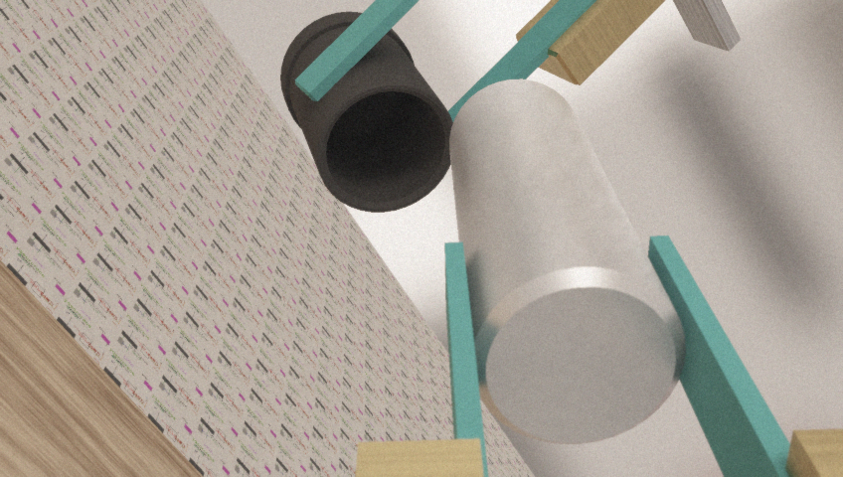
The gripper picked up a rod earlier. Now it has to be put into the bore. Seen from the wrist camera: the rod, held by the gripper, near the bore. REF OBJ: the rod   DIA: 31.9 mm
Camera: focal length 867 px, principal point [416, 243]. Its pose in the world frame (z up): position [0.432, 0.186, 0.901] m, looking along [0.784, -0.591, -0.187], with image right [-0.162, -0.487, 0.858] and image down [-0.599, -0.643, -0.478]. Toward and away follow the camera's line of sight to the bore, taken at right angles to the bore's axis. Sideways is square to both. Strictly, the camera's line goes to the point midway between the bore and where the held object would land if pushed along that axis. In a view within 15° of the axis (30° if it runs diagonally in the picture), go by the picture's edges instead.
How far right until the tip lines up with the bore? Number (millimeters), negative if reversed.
-27.6
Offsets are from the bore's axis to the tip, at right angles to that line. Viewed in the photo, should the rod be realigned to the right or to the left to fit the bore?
Left
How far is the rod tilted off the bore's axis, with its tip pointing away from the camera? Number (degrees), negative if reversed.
13.9
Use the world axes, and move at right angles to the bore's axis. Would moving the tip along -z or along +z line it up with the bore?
-z
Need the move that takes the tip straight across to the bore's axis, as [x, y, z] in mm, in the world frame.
[-3.7, 7.2, -27.5]
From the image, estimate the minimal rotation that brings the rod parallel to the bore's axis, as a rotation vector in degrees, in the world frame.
[2, 10, 13]
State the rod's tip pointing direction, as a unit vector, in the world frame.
[0.97, -0.23, 0.05]
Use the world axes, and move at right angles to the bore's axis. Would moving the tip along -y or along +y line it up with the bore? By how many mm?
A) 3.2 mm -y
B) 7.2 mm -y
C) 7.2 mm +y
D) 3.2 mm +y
C
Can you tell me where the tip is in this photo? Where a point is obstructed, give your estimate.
[513, 139]
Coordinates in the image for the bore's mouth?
[388, 151]
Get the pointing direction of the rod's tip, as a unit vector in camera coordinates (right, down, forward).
[0.00, -0.46, 0.89]
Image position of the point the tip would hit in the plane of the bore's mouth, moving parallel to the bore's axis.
[489, 111]
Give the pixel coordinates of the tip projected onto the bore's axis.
[405, 183]
